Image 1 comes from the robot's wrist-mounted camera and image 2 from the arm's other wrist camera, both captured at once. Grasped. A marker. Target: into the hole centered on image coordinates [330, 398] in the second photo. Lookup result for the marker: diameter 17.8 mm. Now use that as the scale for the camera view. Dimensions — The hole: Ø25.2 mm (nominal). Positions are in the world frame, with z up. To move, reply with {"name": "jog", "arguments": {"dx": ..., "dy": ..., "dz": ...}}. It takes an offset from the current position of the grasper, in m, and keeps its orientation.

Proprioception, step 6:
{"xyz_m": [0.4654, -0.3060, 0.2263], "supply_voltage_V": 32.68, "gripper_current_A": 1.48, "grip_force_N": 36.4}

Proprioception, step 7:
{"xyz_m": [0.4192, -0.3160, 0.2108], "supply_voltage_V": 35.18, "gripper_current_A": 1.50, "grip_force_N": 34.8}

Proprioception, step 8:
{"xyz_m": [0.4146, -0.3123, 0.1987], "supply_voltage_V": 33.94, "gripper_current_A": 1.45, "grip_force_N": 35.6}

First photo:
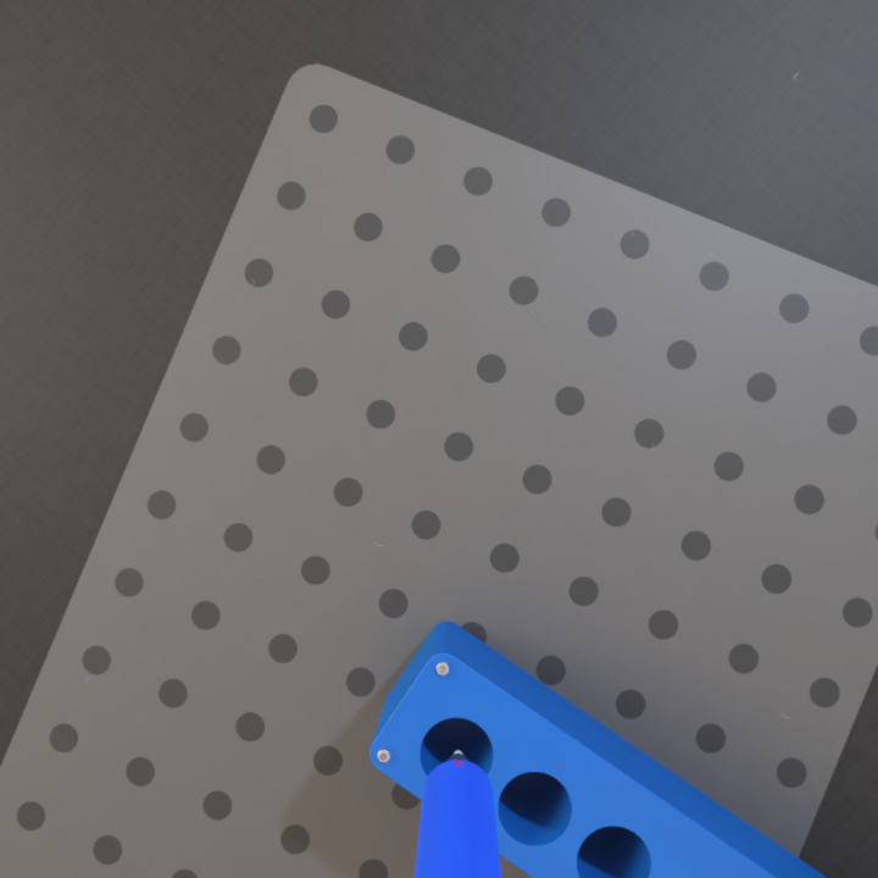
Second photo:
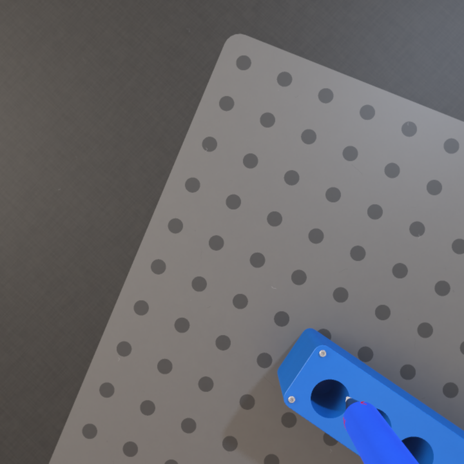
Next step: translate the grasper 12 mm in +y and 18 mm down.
{"name": "jog", "arguments": {"dx": 0.0000, "dy": 0.0120, "dz": -0.0180}}
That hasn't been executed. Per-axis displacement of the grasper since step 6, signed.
[-0.0508, -0.0063, -0.0276]
